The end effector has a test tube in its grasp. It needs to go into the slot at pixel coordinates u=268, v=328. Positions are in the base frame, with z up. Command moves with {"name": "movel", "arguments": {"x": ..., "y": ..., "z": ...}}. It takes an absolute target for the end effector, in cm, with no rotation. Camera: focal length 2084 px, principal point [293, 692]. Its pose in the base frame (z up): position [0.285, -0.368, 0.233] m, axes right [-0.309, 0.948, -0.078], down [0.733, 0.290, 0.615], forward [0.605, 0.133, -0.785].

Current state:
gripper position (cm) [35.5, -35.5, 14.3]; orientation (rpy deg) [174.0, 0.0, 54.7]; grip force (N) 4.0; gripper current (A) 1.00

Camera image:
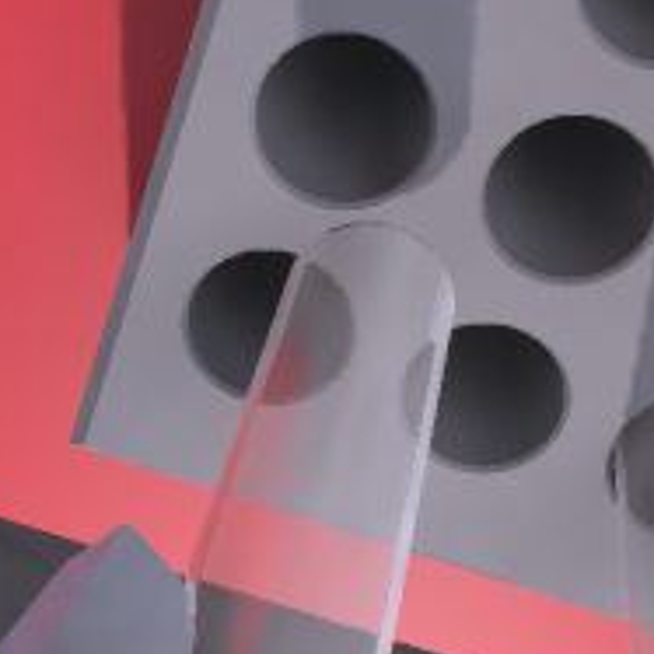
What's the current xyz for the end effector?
[35.5, -35.5, 14.3]
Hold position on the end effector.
{"name": "movel", "arguments": {"x": 35.5, "y": -35.5, "z": 14.3}}
